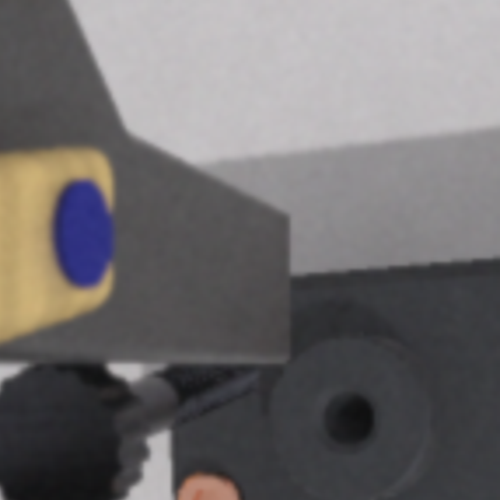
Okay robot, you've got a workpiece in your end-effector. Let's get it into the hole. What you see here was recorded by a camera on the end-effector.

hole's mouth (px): (346, 419)
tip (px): (236, 370)
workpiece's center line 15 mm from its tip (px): (150, 405)
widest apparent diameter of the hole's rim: 54 px
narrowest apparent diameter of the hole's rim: 52 px
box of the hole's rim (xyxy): [320, 391, 372, 446]
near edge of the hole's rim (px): (372, 418)
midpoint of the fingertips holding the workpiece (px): (126, 436)
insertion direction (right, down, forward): [0.44, 0.00, 0.90]
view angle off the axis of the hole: 19 degrees
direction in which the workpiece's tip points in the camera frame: [0.43, -0.16, 0.89]
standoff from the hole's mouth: 34.2 mm
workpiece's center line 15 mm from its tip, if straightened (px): (148, 369)
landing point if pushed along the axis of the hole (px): (378, 371)

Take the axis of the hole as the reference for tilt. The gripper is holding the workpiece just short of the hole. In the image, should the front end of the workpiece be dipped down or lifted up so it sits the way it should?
down

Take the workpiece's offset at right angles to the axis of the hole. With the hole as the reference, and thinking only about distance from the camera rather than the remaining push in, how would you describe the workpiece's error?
Closer to the camera than the target

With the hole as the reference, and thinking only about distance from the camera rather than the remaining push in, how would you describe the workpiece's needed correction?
Further from the camera
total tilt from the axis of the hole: 9 degrees
